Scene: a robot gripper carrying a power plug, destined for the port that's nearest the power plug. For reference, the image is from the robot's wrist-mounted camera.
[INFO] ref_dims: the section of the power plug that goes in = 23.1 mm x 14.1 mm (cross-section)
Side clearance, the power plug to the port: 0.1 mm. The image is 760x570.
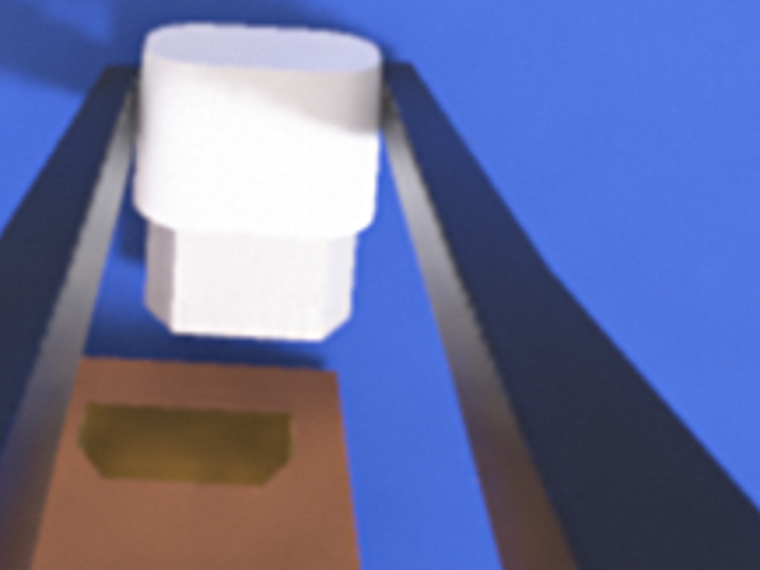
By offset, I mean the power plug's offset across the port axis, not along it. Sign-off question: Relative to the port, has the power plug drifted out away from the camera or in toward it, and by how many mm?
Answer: Out away from the camera, 11.5 mm
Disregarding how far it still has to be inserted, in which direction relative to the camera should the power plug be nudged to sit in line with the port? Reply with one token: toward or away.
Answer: toward
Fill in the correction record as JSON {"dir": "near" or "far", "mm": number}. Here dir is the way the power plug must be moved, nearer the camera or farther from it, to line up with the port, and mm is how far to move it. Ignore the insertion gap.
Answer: {"dir": "near", "mm": 11.5}
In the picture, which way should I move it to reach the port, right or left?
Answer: left
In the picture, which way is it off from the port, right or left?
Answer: right
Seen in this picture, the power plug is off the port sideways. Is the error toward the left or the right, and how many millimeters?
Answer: Toward the right, 6.0 mm
